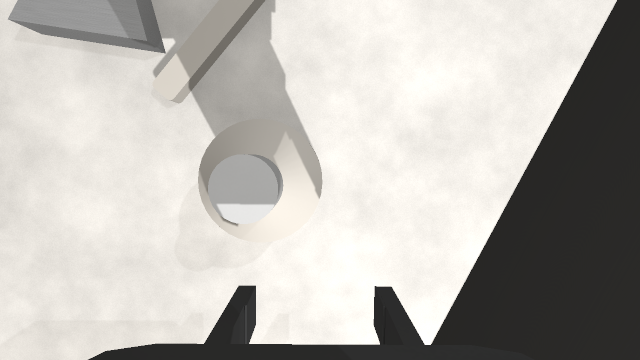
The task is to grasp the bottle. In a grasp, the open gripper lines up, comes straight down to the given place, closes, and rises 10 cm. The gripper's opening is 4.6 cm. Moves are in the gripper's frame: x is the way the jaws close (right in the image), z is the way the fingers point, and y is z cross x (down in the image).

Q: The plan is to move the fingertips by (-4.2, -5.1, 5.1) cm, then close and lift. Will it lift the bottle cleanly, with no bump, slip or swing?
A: No

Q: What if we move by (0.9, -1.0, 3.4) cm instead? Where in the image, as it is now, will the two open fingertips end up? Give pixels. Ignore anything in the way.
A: (287, 255) and (382, 256)

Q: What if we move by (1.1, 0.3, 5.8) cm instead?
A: (294, 266) and (377, 267)

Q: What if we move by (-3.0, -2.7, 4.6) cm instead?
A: (212, 216) and (301, 216)

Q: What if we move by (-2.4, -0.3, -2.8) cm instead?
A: (163, 332) and (312, 333)

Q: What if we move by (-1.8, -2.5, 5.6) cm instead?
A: (241, 216) and (325, 216)

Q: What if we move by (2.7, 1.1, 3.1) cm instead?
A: (324, 299) and (419, 300)

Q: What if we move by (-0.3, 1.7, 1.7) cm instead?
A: (256, 326) and (360, 326)
